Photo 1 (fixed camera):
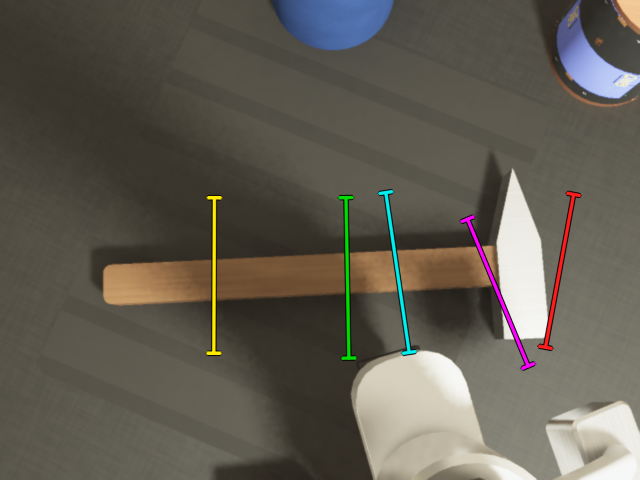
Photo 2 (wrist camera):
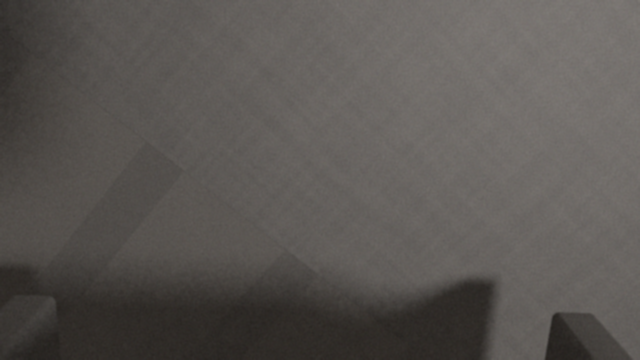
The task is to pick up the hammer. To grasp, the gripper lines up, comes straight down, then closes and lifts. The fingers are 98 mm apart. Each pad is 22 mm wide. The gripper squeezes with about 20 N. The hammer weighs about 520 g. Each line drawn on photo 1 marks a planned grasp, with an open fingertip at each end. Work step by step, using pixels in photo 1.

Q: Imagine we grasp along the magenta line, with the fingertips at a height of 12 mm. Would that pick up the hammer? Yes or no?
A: Open fingertips: (467, 219) and (528, 365)
Way in: clear.
The fingers overlap it by 15 mm from their tips.
Width at the pads: 68 mm
Once gripped, the pads press on it about 20° from head-on.
Weight: about 520 g
Center of mass: (486, 271), 14 mm horizontally from the middle of where it's gripped
The pads can hold that.
Answer: Yes
